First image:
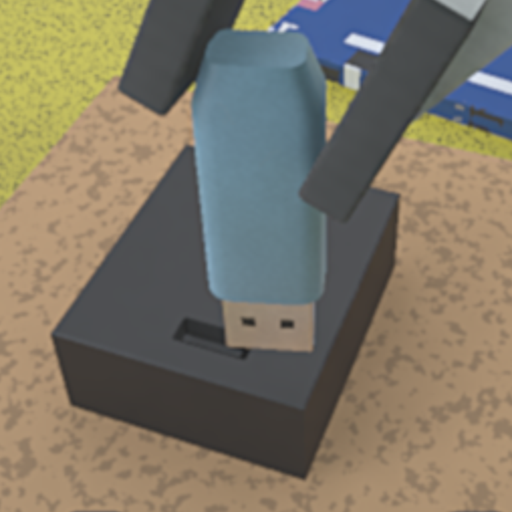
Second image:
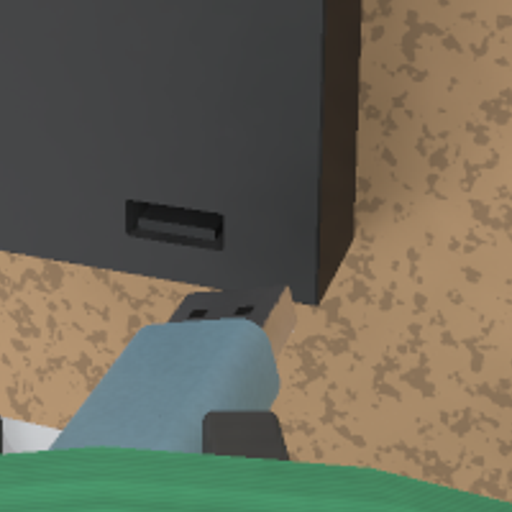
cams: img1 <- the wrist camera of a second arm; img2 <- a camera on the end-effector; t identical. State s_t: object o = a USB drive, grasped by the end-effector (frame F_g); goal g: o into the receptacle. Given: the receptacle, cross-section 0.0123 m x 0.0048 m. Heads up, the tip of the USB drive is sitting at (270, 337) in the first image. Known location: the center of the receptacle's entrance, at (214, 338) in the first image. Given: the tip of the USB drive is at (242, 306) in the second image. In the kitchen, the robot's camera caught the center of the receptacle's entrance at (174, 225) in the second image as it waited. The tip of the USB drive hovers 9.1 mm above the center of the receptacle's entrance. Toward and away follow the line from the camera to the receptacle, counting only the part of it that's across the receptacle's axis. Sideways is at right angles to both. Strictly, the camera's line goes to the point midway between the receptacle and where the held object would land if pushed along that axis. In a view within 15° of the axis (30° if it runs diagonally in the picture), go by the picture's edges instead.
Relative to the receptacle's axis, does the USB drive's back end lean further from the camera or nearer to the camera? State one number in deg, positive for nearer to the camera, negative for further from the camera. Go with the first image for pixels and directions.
0

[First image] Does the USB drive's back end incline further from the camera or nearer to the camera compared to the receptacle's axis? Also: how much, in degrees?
0°

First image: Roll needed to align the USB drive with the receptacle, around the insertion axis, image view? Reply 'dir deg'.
cw 15

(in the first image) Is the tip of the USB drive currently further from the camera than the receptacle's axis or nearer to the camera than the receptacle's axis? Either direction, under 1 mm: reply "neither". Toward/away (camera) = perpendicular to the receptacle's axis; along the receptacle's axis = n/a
Nearer

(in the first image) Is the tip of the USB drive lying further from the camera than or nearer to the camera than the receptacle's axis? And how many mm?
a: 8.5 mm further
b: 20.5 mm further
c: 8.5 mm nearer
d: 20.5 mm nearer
c

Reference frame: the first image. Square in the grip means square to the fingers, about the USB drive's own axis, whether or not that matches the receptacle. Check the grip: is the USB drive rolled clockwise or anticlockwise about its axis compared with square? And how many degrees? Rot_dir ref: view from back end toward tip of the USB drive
17° anticlockwise

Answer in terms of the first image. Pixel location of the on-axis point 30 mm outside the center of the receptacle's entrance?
(198, 191)

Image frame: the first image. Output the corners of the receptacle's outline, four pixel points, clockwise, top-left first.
(184, 316), (257, 337), (245, 360), (171, 339)

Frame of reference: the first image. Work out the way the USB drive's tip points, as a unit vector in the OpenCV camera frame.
[0.02, 0.73, 0.68]

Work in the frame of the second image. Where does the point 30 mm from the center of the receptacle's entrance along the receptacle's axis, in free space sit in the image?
(69, 349)

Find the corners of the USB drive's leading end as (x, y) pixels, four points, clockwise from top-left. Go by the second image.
(187, 292), (288, 283), (298, 321), (197, 328)

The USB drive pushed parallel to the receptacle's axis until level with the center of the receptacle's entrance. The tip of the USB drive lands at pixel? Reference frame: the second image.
(265, 270)

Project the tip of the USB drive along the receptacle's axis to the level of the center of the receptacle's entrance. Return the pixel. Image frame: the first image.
(272, 377)
